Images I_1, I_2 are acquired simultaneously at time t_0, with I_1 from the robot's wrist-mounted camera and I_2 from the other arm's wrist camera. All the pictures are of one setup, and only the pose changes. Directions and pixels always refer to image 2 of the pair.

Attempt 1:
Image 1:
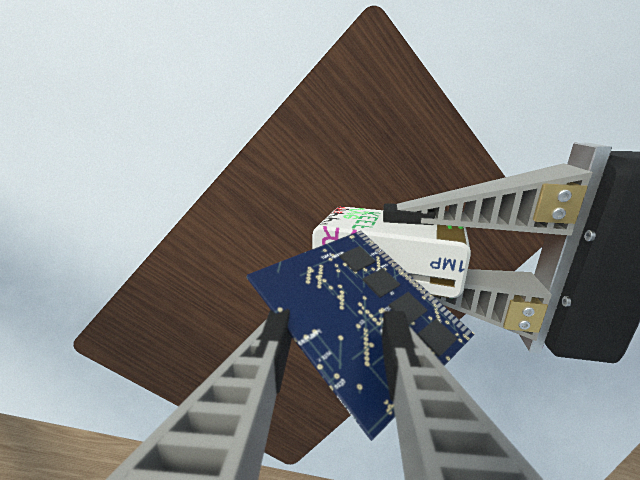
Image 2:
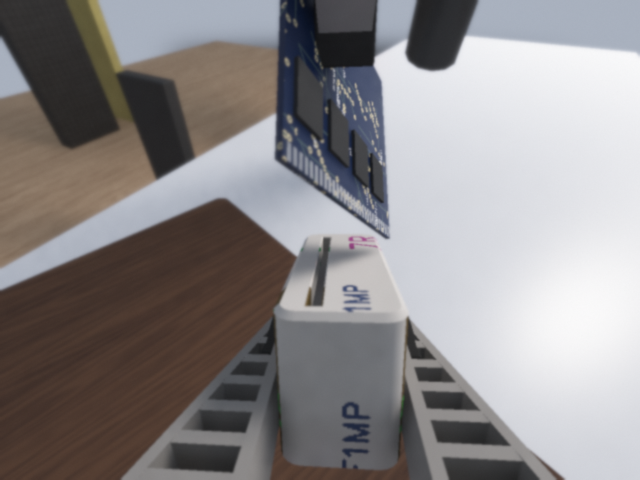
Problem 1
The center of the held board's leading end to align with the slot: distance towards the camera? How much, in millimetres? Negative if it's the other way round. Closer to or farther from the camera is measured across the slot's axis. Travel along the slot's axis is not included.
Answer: -13
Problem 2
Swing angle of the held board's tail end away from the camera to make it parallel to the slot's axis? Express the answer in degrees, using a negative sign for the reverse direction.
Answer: -28
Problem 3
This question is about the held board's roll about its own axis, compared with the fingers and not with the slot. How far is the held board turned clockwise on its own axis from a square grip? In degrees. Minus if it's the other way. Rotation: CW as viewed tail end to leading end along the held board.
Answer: 24

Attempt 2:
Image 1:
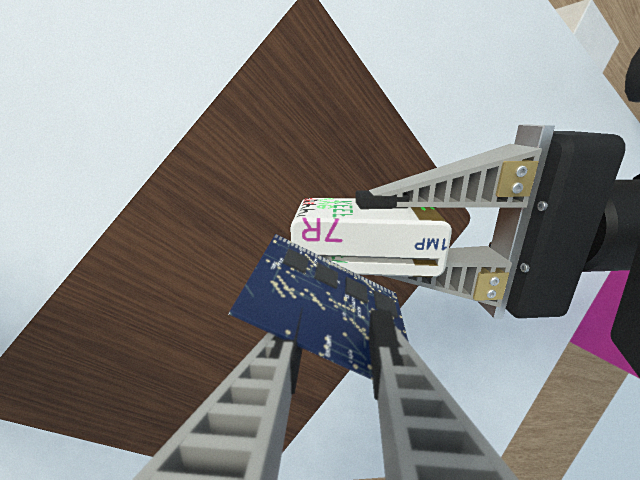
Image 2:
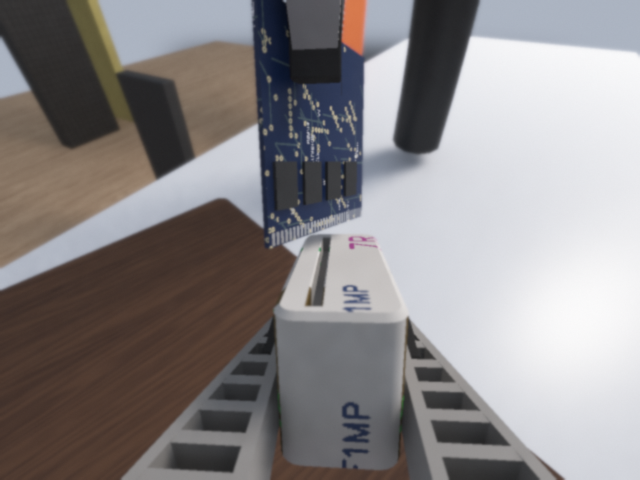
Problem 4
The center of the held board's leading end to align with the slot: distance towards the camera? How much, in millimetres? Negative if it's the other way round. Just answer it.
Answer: 16
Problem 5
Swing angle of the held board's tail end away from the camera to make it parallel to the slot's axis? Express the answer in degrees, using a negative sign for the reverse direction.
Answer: -1
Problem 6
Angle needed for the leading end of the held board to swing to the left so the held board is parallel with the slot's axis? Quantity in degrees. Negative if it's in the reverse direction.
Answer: 0
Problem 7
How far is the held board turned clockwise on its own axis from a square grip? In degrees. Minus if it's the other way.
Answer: 26
